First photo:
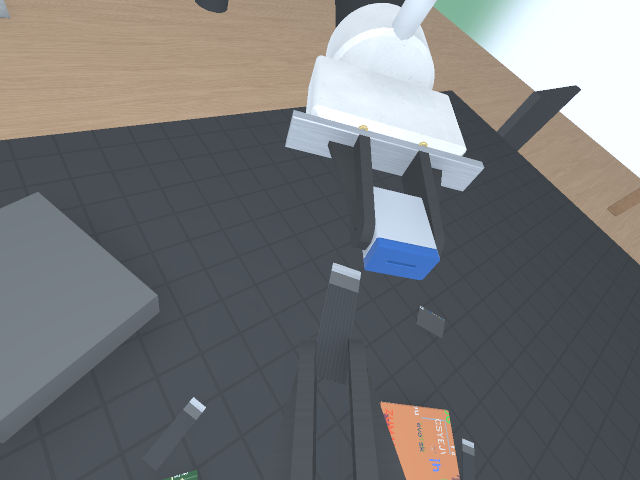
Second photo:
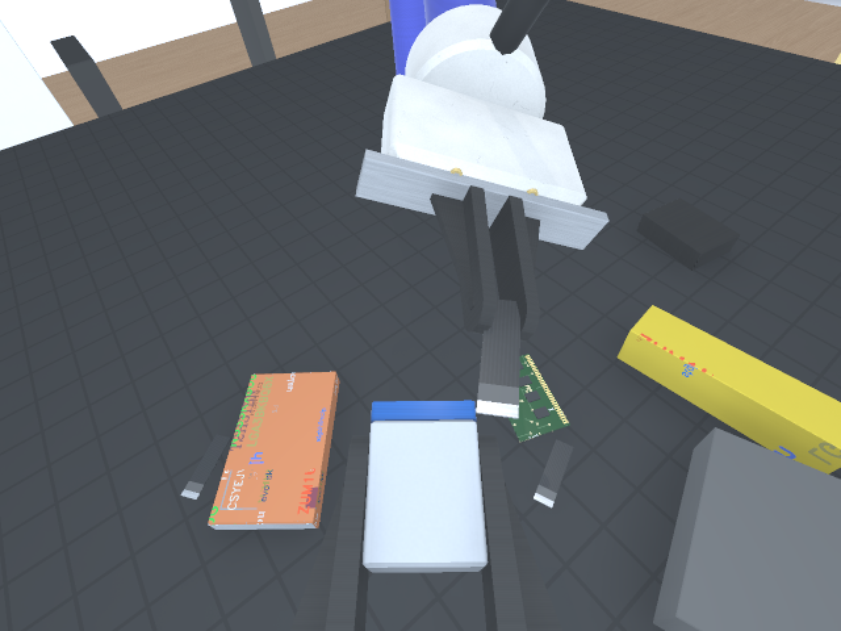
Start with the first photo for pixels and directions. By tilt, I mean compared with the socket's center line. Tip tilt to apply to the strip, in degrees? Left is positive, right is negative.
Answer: +11°

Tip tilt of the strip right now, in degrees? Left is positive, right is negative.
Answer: -11°

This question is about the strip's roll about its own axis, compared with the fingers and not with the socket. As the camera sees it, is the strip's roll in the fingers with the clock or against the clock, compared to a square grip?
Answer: with the clock

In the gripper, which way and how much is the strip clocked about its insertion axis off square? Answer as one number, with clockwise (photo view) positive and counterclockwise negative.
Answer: 19°

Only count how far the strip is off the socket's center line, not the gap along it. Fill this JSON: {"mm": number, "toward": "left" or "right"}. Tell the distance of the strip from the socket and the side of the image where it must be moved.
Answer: {"mm": 22, "toward": "right"}

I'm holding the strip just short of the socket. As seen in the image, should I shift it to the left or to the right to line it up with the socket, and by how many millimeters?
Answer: To the right, 22 mm

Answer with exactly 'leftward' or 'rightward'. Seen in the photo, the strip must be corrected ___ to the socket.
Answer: rightward
